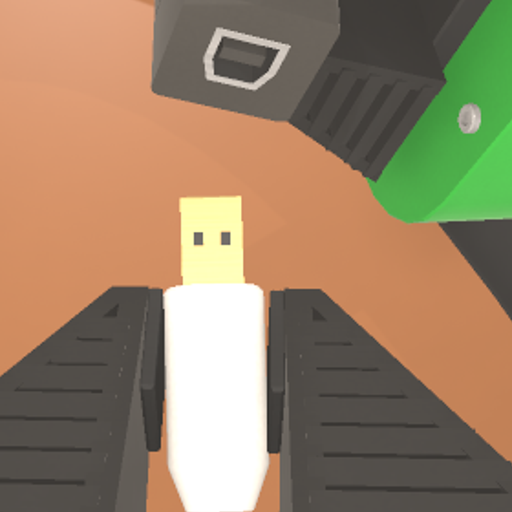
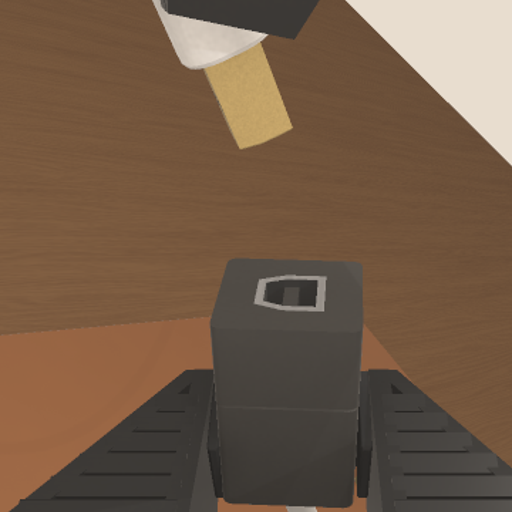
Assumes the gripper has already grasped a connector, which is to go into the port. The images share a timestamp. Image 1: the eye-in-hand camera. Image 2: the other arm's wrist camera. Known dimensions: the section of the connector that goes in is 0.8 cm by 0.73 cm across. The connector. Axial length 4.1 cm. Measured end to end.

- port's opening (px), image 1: (242, 61)
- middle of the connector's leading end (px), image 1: (210, 202)
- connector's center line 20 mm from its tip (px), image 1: (215, 350)
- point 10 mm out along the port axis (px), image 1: (242, 117)
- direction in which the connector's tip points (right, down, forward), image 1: [-0.03, -1.00, 0.07]
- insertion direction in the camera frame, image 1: [0.01, -0.91, 0.42]
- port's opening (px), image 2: (290, 292)
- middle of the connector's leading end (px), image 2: (261, 131)
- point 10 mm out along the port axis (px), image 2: (290, 228)
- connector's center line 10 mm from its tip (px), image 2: (231, 58)
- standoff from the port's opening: 22.1 mm
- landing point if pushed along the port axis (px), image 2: (265, 281)
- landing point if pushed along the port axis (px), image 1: (211, 75)

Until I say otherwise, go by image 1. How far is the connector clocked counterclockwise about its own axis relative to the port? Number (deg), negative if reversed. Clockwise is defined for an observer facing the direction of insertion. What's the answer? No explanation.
18

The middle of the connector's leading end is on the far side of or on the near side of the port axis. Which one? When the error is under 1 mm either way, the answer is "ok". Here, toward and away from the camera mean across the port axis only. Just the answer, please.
far side

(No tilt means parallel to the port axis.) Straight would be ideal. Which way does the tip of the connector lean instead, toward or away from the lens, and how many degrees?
Toward the lens, 21°

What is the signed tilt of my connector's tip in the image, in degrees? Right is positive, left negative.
-2°

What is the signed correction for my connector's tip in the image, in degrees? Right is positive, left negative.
2°

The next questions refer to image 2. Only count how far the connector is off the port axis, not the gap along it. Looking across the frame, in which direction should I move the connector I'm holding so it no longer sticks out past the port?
To the right.

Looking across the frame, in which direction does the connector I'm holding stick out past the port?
To the left.
